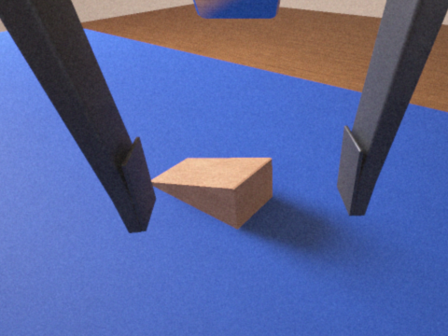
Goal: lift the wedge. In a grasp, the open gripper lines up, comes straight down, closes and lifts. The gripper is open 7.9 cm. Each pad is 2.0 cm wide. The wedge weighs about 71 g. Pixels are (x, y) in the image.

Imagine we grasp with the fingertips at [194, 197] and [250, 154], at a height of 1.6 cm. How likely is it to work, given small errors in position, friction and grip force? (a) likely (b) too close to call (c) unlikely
a
